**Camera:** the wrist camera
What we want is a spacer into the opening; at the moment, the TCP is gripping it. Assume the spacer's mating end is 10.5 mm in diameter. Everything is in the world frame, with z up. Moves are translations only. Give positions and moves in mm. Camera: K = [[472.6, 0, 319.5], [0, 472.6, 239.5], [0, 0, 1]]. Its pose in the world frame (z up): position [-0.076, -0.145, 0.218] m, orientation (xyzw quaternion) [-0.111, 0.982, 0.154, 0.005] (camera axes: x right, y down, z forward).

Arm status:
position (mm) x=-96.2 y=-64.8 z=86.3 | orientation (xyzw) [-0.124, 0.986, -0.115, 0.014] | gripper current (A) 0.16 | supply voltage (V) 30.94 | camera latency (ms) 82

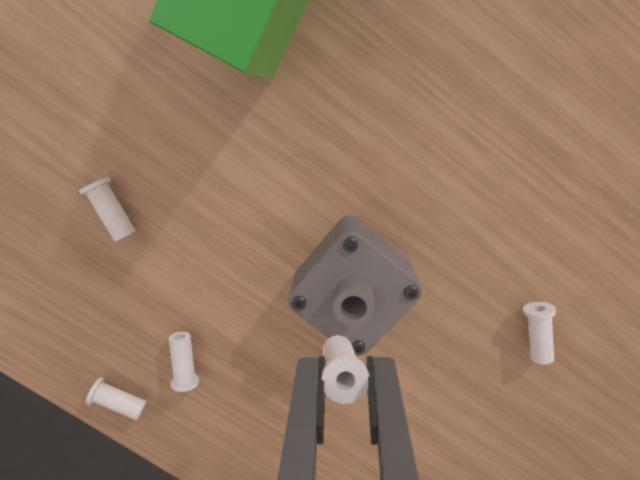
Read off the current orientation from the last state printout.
[-0.124, 0.986, -0.115, 0.014]
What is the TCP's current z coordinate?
86.3 mm
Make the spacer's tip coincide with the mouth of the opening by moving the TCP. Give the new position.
x=-101.8 y=-69.1 z=58.1
